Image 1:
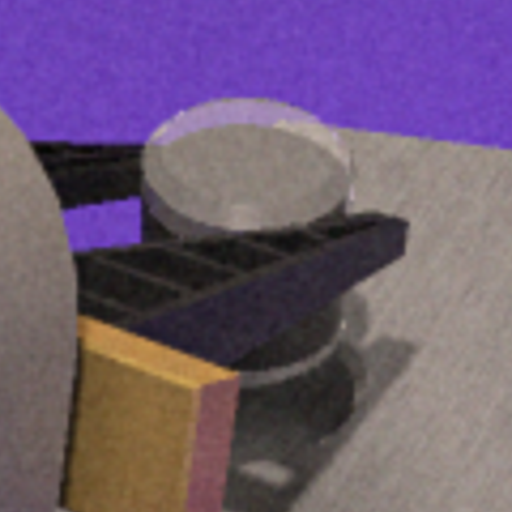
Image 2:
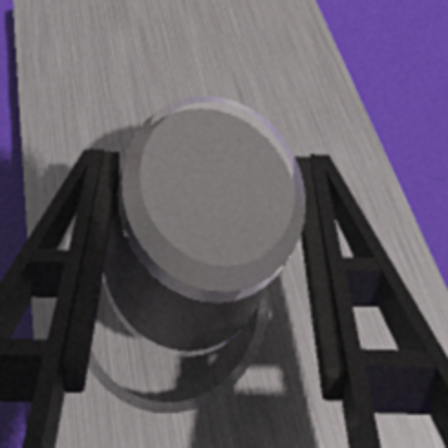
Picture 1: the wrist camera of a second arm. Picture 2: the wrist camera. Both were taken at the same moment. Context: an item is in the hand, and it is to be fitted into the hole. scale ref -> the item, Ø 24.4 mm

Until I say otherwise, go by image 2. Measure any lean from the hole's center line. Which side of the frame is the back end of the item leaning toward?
Right

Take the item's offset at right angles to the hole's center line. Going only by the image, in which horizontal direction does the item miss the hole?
Rightward
